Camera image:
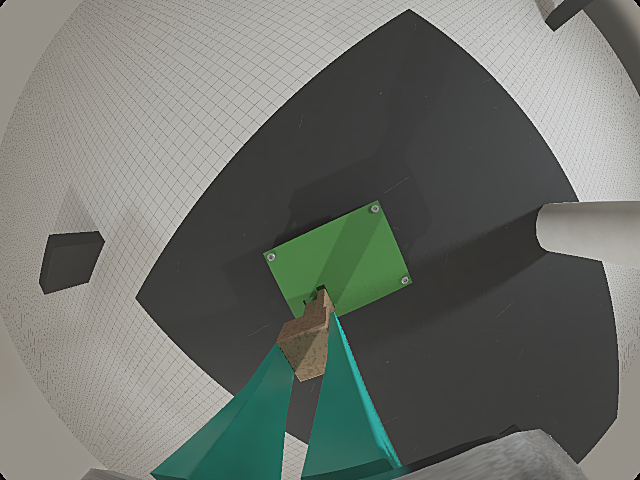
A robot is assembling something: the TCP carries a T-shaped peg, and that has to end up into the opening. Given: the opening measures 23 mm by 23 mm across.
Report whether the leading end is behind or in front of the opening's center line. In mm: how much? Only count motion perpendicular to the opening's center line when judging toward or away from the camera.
behind, 0.7 mm

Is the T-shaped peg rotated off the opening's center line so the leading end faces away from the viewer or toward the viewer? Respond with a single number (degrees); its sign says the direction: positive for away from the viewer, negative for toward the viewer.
0
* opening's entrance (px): (317, 301)
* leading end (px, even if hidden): (319, 302)
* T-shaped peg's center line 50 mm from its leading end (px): (315, 326)
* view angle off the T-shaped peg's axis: 19°

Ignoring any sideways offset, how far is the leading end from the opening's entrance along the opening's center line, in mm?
Unclear from this far: roughly 0 to 20 mm. A closer look would help.
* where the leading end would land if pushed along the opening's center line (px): (319, 302)
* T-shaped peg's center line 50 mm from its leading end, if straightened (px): (315, 326)
